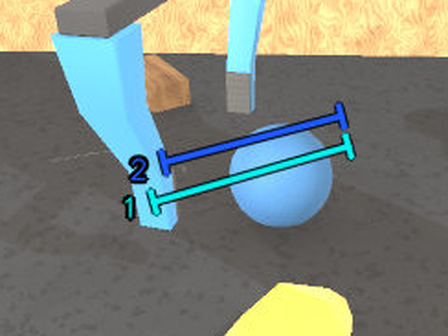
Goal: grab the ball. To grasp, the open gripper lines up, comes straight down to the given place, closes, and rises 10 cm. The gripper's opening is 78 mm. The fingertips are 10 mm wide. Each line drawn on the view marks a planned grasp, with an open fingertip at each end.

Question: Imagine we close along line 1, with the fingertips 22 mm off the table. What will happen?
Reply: It's held firmly, and lifts cleanly.
